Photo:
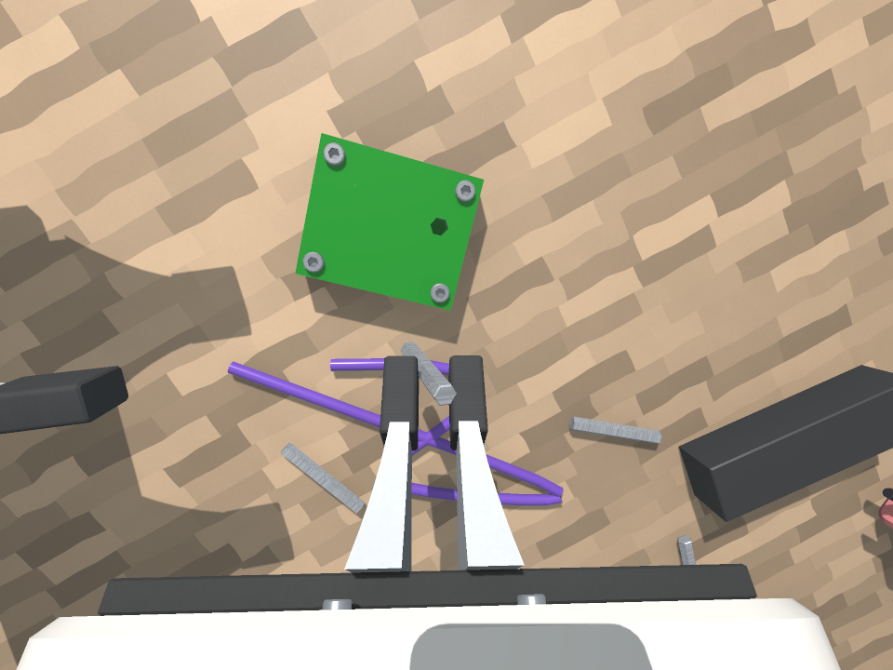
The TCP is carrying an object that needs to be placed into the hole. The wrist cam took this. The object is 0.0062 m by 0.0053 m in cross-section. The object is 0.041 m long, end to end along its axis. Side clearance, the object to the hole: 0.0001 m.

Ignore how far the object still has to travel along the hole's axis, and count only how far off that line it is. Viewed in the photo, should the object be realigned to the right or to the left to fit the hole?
Right
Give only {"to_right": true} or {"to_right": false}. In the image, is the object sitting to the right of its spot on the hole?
{"to_right": false}
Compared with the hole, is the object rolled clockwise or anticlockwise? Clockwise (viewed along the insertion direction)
anticlockwise
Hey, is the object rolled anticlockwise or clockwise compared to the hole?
anticlockwise
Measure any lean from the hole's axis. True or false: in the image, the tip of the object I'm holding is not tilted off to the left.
False
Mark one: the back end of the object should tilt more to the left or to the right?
left
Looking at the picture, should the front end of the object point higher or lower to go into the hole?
lower
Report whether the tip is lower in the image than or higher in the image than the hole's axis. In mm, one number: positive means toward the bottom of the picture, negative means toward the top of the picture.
+40.6
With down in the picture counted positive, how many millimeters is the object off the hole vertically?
40.6 mm
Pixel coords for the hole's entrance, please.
x=439, y=226
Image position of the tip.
x=409, y=349
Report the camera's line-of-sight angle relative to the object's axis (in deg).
21
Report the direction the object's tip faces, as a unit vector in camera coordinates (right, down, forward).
[-0.30, -0.25, 0.92]
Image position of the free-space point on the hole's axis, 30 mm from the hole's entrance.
x=447, y=222
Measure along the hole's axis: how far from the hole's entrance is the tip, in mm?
Can't tell exactly from nearly end-on: roughly 12 to 29 mm. A look from the side would help.
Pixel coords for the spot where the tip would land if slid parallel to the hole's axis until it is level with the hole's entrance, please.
x=408, y=340
